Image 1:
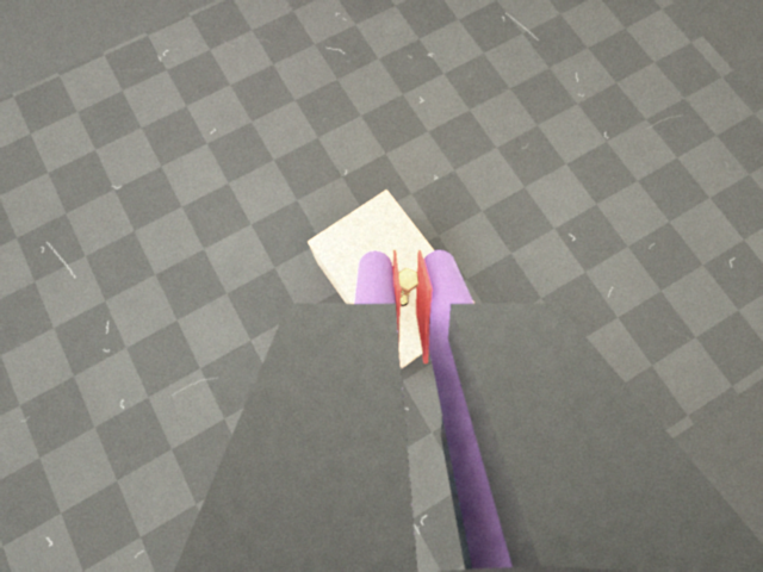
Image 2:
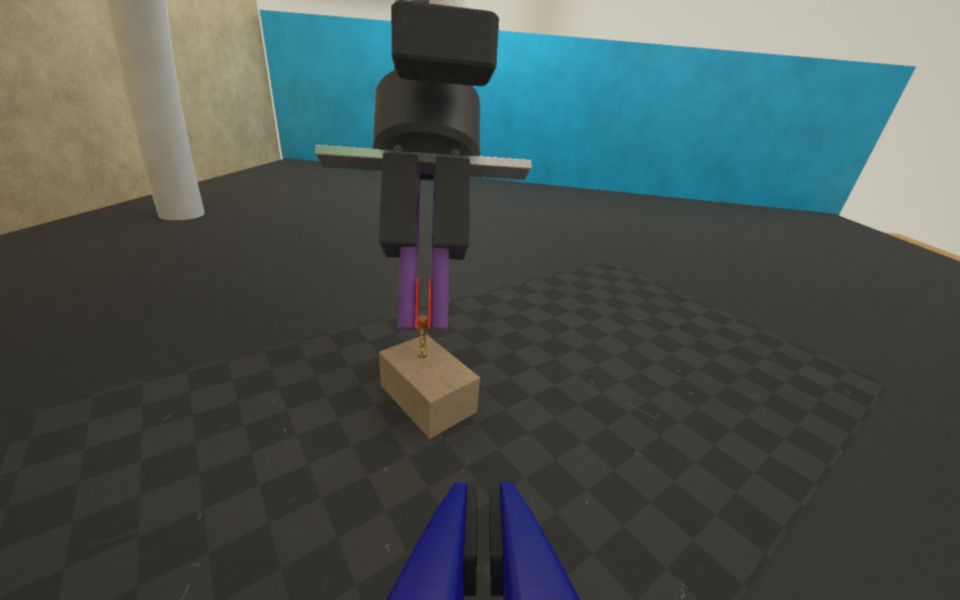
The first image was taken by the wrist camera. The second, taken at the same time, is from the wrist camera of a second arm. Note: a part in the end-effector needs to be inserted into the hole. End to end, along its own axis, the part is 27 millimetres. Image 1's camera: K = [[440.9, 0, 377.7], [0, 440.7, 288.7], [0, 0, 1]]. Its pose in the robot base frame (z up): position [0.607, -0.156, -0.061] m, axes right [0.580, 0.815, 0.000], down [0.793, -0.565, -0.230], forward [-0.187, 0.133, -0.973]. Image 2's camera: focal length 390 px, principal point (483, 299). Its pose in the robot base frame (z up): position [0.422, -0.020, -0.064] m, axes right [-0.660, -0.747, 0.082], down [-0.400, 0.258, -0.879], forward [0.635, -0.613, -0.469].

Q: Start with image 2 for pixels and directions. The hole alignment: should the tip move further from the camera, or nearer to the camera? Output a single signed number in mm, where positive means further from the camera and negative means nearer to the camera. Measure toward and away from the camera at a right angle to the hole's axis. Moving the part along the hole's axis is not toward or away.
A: 0
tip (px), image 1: (402, 298)
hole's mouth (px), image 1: (402, 299)
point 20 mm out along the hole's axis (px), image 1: (406, 286)
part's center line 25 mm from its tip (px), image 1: (407, 280)
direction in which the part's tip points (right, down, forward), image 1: [0.00, 0.23, 0.97]
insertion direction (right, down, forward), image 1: [0.00, 0.23, 0.97]
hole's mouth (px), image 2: (422, 355)
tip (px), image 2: (422, 354)
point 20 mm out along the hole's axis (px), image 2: (423, 328)
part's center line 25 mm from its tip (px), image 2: (423, 320)
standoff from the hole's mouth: 1 mm
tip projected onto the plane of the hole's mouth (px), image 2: (422, 355)
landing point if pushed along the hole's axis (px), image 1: (402, 298)
